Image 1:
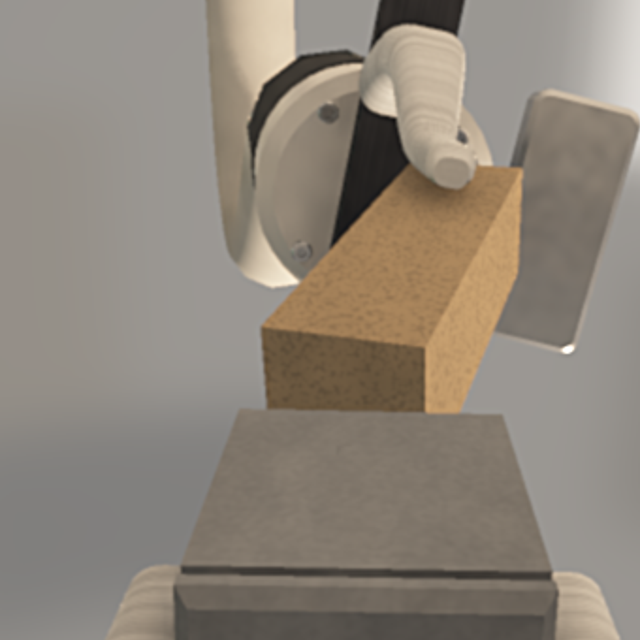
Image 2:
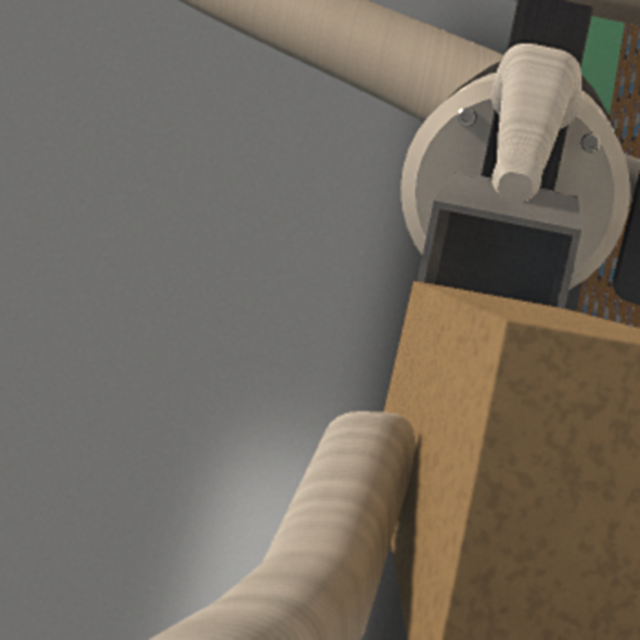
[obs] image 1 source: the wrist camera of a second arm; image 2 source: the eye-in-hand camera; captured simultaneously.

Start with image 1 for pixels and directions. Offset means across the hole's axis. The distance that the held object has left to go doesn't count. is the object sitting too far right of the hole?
no

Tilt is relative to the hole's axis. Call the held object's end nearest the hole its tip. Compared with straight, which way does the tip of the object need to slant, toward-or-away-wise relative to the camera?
Toward the camera

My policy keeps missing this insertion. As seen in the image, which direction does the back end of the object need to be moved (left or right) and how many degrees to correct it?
Left, 16 degrees

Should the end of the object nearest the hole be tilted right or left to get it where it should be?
right

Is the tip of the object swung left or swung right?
It's swung left.
